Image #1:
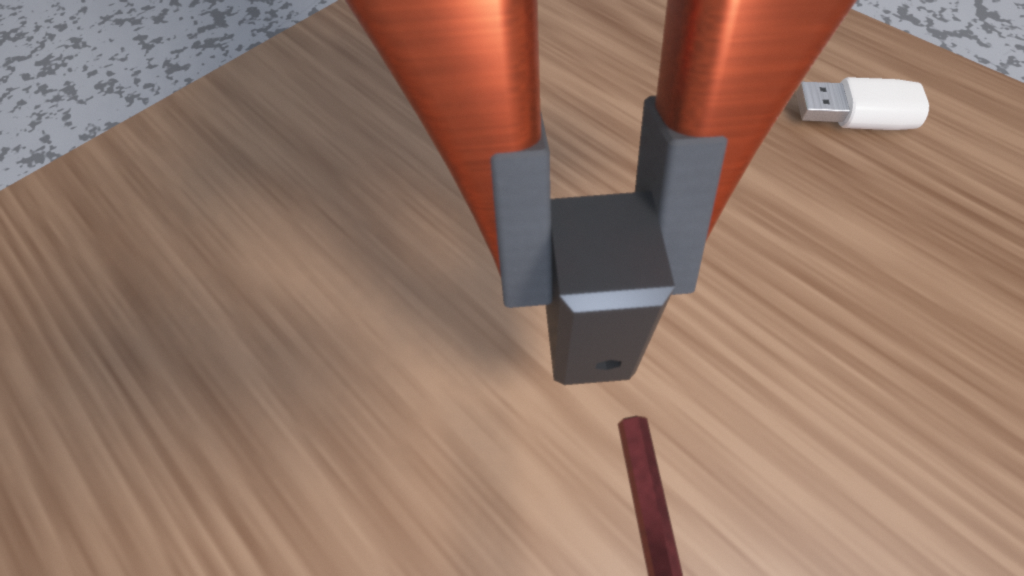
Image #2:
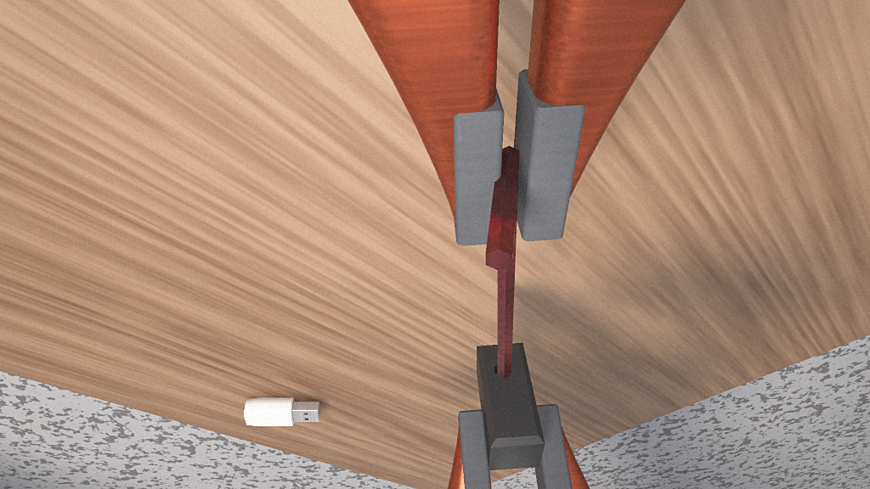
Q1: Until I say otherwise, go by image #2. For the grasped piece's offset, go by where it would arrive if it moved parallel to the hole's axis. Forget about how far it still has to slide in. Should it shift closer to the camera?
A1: No
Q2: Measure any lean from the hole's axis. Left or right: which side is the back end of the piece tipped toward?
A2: Left
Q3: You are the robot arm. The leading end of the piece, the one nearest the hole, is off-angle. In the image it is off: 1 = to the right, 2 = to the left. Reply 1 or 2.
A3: 1
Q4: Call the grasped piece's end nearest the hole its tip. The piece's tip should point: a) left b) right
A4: a
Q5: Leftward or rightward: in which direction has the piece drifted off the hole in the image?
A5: Rightward
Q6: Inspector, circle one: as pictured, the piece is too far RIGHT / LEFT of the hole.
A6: Right
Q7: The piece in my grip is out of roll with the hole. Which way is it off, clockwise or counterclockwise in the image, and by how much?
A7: Clockwise, by 12°.
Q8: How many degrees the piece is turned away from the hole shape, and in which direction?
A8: 12° clockwise
